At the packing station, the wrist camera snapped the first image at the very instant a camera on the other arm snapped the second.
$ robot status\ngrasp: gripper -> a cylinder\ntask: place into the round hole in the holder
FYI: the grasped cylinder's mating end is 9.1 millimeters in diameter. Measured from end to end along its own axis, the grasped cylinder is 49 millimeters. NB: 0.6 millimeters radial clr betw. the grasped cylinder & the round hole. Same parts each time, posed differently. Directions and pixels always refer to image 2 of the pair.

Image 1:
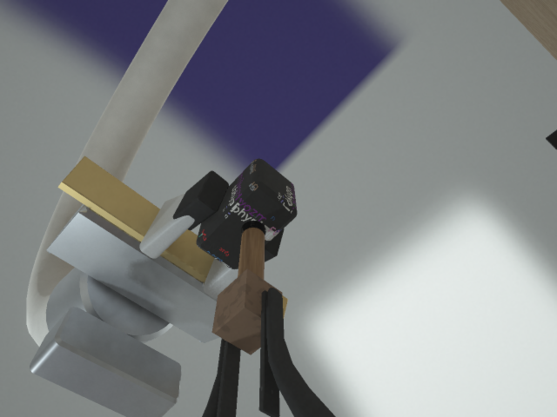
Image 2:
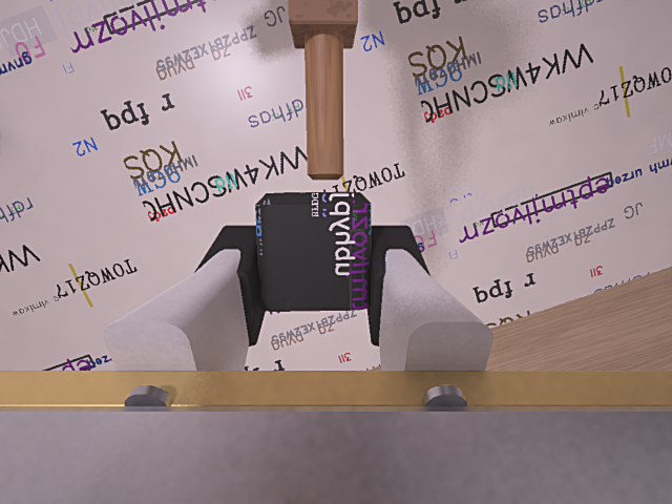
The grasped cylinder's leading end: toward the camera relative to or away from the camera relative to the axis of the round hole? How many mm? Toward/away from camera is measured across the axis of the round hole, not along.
0.0 mm
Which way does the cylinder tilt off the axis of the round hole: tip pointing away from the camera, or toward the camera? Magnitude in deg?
0°
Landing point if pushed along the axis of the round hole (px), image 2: [325, 192]

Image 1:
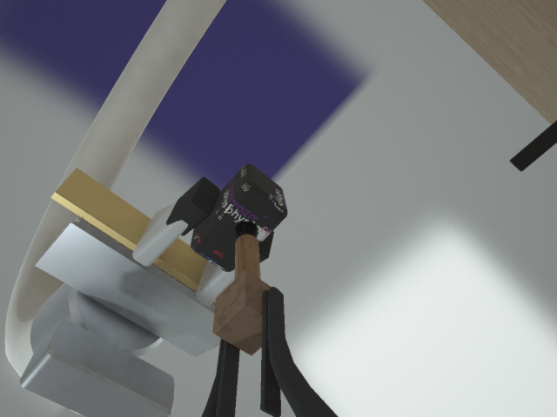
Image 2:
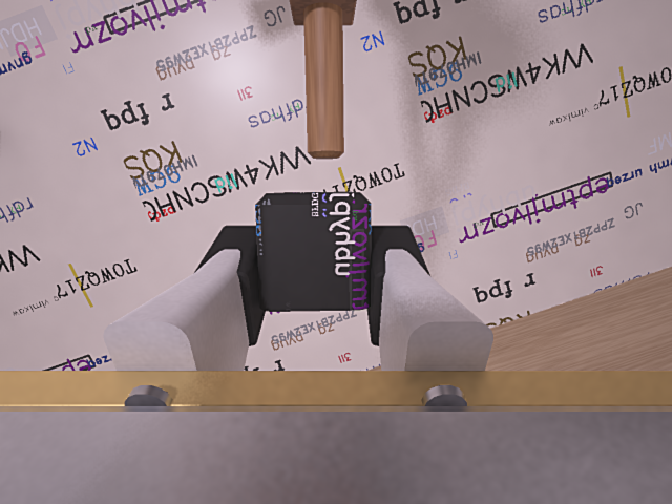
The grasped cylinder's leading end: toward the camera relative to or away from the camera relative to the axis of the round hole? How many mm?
Toward, 0.1 mm
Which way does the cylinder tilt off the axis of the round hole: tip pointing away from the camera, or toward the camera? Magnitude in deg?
0°
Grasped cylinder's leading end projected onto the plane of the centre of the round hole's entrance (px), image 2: [326, 192]
